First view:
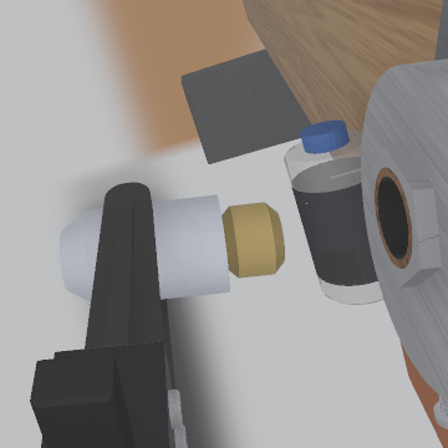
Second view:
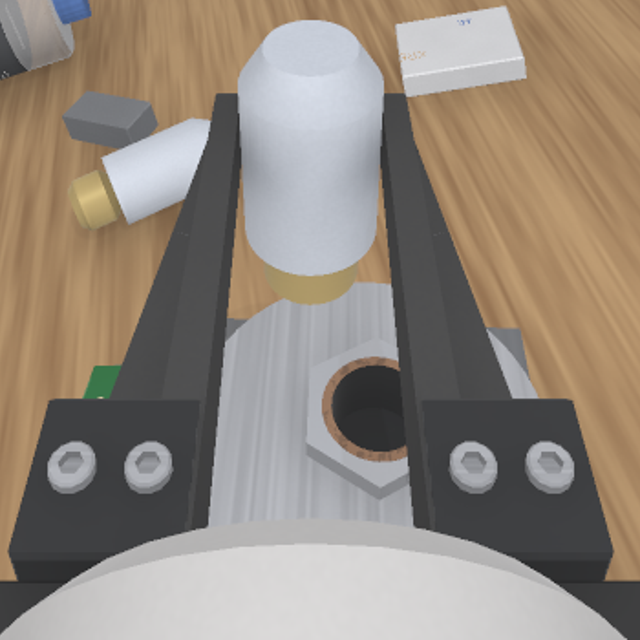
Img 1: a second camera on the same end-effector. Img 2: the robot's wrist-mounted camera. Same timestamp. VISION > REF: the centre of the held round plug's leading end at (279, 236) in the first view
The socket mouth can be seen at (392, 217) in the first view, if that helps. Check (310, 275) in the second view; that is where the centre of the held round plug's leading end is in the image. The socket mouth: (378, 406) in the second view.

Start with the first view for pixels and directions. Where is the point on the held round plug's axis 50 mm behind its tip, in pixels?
(79, 258)

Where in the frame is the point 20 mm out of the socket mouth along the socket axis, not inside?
(298, 227)

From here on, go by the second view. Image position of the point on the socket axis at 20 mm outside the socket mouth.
(382, 338)

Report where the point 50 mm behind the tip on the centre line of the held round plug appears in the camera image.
(310, 64)

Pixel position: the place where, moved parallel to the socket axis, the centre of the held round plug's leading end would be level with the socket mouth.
(310, 348)

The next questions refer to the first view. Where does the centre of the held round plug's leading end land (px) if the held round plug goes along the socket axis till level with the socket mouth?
(369, 227)

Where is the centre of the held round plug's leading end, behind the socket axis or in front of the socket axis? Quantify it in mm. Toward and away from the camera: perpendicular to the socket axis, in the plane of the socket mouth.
behind, 18 mm

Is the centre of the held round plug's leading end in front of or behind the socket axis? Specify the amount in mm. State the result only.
behind, 18 mm

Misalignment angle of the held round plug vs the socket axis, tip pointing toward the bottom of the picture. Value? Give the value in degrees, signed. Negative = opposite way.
0

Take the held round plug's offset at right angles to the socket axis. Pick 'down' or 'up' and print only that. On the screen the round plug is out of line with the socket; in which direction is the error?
down

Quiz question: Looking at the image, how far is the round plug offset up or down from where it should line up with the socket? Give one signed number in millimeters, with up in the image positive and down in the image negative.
-2 mm
